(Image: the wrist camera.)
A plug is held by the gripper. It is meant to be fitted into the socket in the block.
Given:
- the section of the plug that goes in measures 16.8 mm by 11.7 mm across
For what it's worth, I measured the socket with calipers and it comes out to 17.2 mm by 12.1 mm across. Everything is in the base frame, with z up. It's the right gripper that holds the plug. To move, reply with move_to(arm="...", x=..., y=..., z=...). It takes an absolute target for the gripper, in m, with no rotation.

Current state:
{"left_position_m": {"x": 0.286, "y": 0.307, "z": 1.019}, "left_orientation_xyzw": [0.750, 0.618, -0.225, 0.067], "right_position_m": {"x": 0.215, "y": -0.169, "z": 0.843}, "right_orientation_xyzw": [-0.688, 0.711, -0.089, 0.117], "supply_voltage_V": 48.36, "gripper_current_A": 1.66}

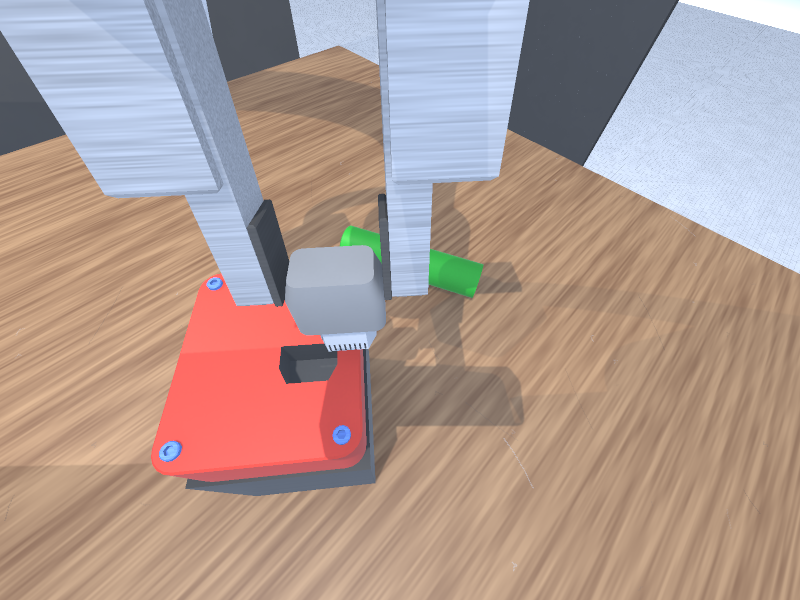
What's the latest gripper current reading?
1.66 A
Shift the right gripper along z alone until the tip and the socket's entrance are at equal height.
move_to(arm="right", x=0.215, y=-0.169, z=0.839)
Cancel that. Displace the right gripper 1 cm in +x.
move_to(arm="right", x=0.225, y=-0.169, z=0.843)
